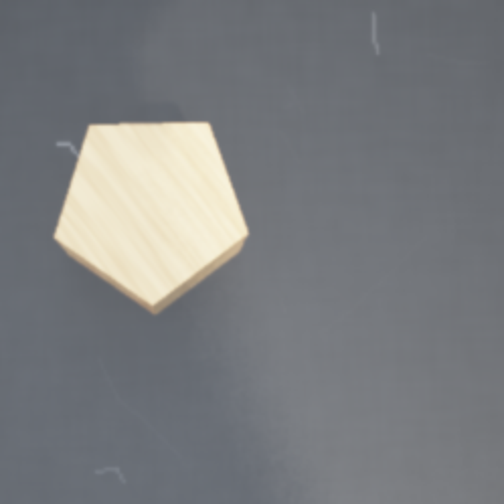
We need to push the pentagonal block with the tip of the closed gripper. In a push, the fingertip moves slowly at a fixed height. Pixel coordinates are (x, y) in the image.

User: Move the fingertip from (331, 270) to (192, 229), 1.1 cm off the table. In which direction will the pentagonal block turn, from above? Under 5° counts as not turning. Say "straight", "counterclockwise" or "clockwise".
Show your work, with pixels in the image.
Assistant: In the image, it goes mostly left.
The center of mass is at (152, 215).
The push's line passes through the center of mass.
Pushing left, through the center of mass, slides it with almost no turn.
Answer: straight
